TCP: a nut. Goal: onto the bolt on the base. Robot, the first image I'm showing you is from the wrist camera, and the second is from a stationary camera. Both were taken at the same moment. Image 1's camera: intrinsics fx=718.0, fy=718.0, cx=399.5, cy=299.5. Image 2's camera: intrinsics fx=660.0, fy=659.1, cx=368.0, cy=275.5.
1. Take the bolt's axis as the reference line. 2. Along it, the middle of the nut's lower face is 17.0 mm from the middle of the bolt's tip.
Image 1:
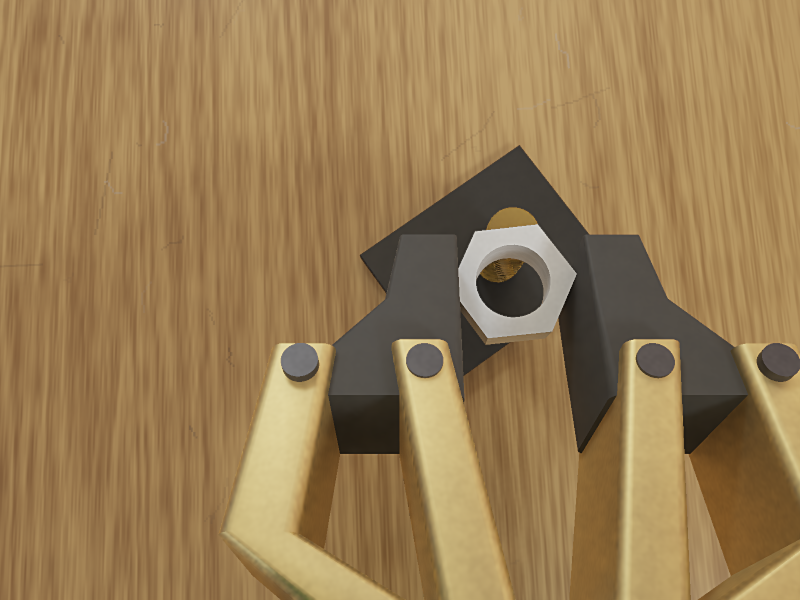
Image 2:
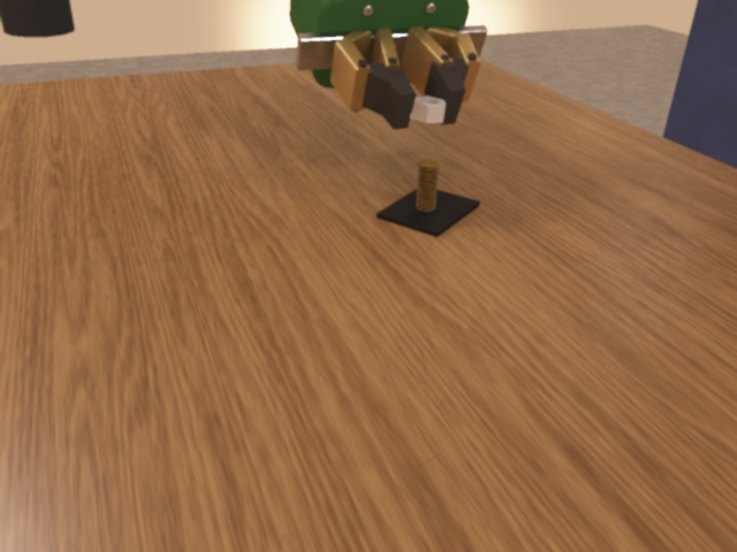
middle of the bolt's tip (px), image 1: (513, 231)
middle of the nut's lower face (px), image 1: (508, 291)
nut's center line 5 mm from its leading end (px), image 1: (511, 285)
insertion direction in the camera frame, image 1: [0.00, 0.17, 0.99]
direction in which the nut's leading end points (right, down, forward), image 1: [0.08, 0.18, 0.98]
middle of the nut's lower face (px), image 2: (426, 118)
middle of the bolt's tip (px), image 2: (428, 162)
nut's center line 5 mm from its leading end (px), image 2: (427, 108)
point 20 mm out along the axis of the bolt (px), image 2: (431, 121)
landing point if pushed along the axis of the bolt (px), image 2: (424, 151)
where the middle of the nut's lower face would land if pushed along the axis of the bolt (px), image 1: (494, 308)
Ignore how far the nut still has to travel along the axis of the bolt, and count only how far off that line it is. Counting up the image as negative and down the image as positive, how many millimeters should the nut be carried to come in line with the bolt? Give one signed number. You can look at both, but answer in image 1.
-14.3 mm
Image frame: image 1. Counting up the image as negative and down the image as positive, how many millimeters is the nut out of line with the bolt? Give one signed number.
+14.3 mm
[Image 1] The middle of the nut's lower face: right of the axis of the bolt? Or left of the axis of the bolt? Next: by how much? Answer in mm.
left, 3.8 mm
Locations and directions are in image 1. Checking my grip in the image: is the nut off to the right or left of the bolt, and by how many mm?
Left, 3.8 mm
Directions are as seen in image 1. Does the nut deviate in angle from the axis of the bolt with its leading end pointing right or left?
right
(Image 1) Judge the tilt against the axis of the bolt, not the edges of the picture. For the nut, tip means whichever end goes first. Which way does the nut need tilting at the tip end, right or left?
Left
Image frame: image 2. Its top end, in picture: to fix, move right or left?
left
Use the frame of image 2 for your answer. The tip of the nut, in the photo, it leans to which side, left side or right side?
left
